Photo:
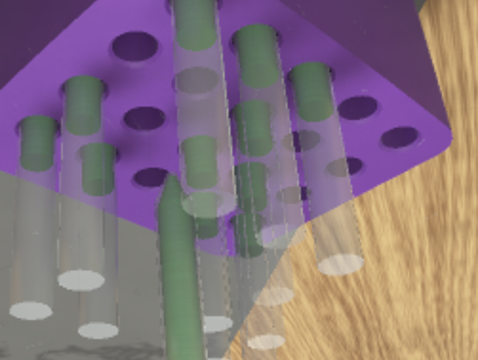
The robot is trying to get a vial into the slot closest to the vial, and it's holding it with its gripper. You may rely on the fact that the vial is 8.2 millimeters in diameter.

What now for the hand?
Tilt the vial's rear end 3 deg toward the viewer, pivoting on its leading end. Move the vial 5.2 mm to the left. Then slide it straight in.

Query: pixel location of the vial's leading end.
(171, 173)

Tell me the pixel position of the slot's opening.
(144, 121)

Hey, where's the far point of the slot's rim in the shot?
(145, 133)

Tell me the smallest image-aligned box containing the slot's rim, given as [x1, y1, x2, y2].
[124, 108, 165, 133]

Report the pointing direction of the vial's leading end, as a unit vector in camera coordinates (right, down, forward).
[-0.06, -0.93, 0.37]

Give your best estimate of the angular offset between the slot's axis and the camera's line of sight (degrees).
53 deg

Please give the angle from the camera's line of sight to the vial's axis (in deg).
60 deg

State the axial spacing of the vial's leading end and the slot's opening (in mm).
13.7 mm

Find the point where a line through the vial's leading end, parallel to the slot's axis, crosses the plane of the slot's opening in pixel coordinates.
(169, 119)

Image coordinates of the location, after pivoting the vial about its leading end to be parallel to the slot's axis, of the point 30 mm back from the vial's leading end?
(178, 309)
